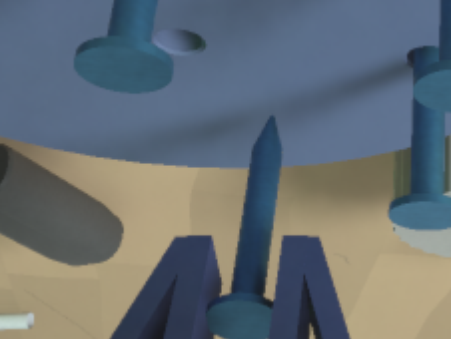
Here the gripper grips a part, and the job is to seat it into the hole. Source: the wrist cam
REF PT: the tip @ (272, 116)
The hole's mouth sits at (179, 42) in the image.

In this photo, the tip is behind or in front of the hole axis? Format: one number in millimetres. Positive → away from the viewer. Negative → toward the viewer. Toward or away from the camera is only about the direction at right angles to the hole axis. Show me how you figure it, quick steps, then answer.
Tip at (272, 116), hole at (179, 42)
Gap along the axis ≈ 1.4 mm
Pushed straight in, it lands at (273, 107)
Its miss has a component of 53.7 px away from the viewer
Scale that way ≈ 3.79 px/mm
Offset = 53.7 / 3.79 = 14.2 mm
Final answer: 14.2
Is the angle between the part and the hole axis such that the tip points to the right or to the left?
Right
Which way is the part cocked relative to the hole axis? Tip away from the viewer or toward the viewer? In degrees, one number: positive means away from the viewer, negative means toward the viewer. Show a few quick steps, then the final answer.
If it were straight, the part would be seen about 64° from end-on
It's seen about 48° from end-on
Its rear end leans 64 - 48 = 16° toward the viewer, so its tip points away from the viewer
Final answer: 16
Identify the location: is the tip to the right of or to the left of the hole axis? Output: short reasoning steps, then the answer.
Tip at (272, 116), hole at (179, 42)
Gap along the axis ≈ 1.4 mm
Pushed straight in, it lands at (273, 107)
Its miss has a component of 100.7 px to the right
Scale that way ≈ 8.14 px/mm
Offset = 100.7 / 8.14 = 12.4 mm
Final answer: Right
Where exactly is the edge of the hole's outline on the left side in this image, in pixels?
(155, 39)
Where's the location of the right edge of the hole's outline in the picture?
(203, 45)
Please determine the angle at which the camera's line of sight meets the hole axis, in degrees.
61°
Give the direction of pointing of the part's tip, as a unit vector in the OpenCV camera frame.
[0.00, -0.67, 0.74]
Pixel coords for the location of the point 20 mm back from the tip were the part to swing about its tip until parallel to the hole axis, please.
(257, 265)
